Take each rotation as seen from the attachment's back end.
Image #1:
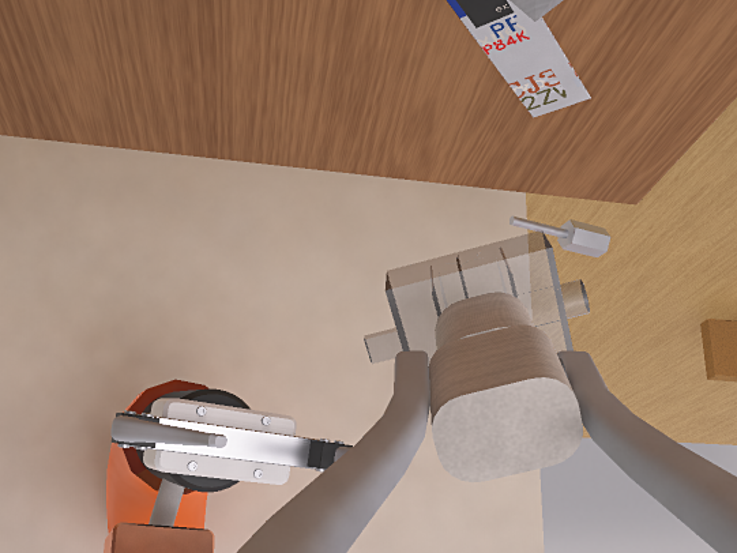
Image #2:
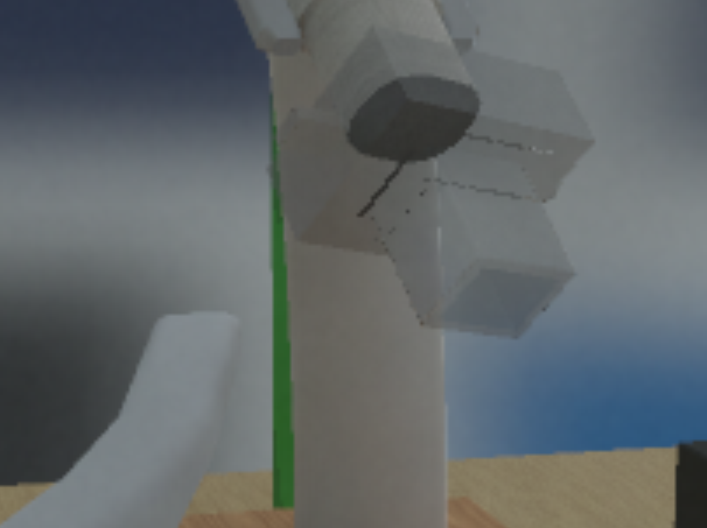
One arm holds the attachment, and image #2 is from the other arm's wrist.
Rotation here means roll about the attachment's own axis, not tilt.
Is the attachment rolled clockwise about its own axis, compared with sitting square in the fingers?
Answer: No
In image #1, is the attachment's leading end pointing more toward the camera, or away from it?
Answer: Away
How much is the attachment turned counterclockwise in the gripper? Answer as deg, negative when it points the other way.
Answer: 15
